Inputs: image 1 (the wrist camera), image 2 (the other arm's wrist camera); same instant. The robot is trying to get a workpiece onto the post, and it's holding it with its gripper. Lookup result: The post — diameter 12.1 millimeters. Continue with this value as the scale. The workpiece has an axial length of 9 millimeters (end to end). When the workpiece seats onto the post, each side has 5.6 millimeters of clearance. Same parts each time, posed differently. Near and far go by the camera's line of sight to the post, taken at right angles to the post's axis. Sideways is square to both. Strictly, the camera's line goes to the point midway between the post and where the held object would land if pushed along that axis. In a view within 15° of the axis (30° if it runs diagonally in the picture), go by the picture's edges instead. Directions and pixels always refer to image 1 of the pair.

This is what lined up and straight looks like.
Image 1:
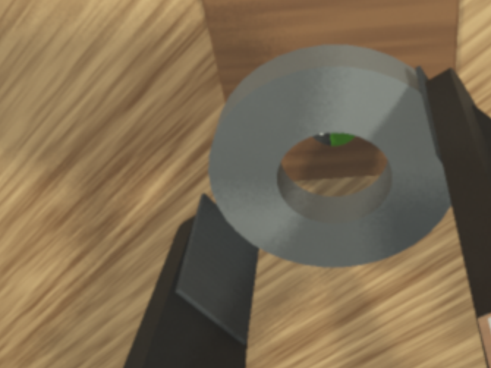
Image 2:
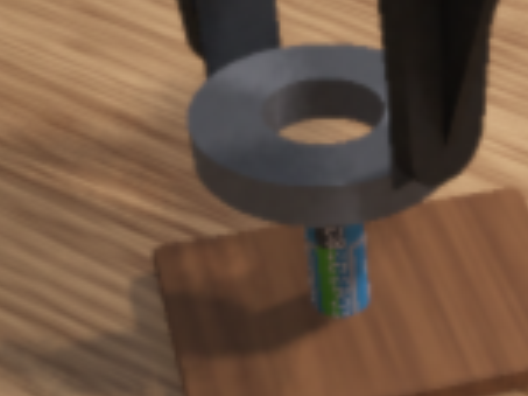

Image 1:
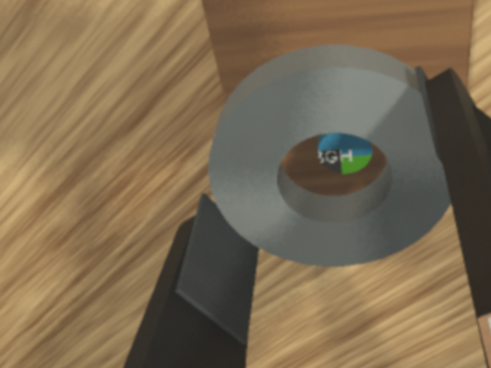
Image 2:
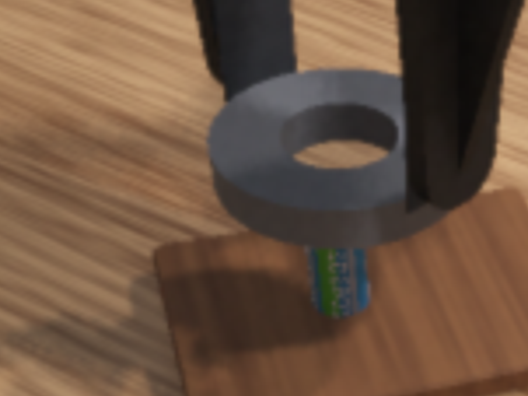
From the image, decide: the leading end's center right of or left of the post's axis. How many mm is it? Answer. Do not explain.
2.5 mm left
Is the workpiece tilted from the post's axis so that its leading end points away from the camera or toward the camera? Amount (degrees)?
0°
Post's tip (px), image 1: (345, 152)
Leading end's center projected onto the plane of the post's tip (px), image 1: (333, 141)

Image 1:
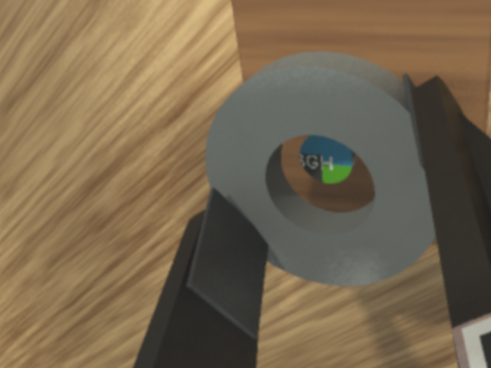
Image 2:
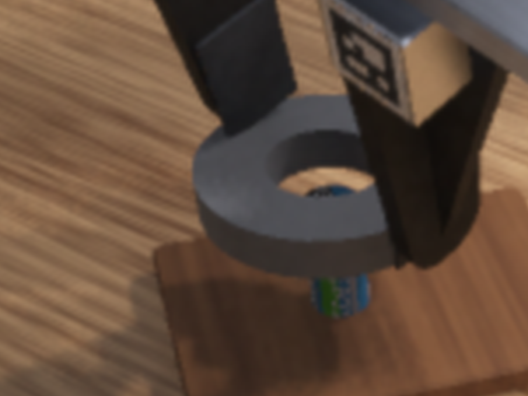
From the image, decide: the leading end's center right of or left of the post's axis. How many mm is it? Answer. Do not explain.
2.0 mm right
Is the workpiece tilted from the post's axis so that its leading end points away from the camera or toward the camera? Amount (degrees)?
0°
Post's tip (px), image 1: (325, 158)
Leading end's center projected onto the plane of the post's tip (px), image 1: (333, 163)

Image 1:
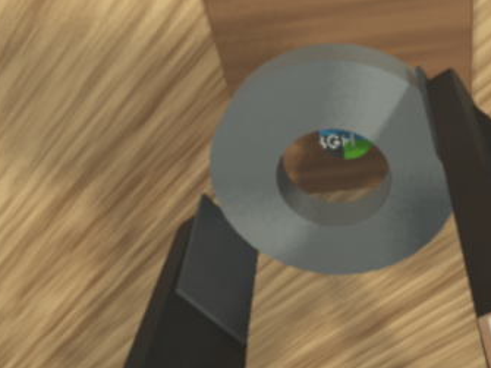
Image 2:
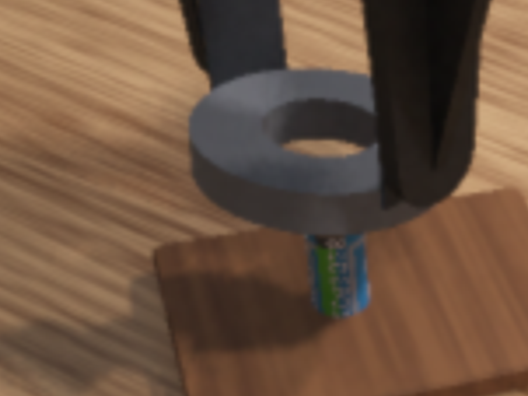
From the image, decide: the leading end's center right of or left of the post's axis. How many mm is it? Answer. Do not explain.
2.3 mm left
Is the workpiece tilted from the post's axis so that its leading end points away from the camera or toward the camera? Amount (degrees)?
5° away
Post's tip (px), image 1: (346, 136)
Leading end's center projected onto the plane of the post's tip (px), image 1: (336, 140)
